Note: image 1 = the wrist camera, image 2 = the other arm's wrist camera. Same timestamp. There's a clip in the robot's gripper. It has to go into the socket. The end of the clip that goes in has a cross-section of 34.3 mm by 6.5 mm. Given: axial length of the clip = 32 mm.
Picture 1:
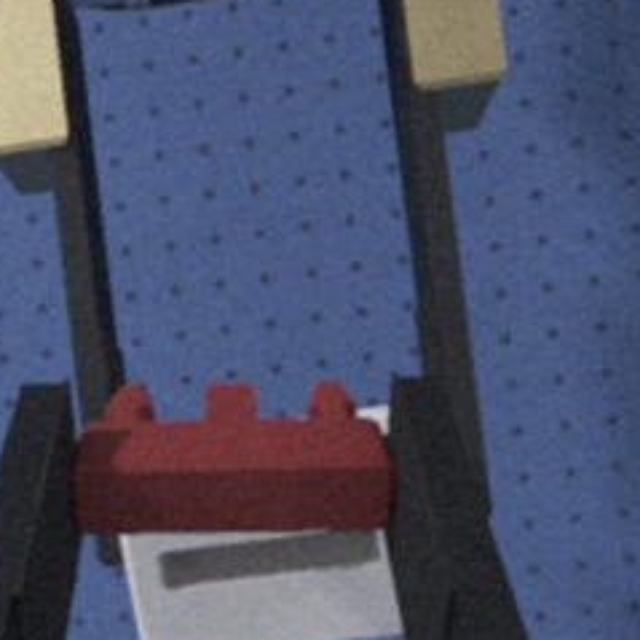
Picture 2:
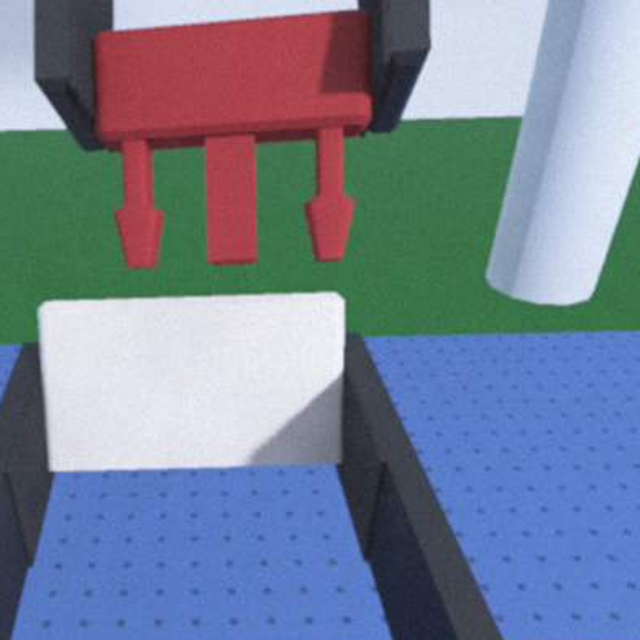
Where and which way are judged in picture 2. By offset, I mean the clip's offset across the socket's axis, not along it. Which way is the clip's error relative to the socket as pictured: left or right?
Right
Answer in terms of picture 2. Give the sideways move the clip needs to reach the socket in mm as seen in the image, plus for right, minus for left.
-3.7 mm
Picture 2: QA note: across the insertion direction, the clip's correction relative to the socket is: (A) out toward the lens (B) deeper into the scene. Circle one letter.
B
